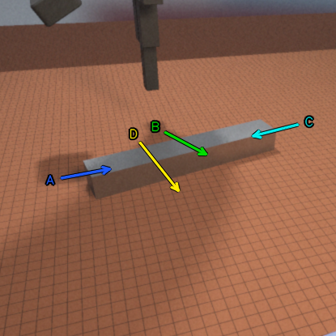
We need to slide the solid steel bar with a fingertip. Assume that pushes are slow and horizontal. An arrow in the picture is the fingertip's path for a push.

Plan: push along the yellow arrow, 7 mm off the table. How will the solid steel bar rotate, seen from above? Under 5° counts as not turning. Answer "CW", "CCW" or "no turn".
CCW
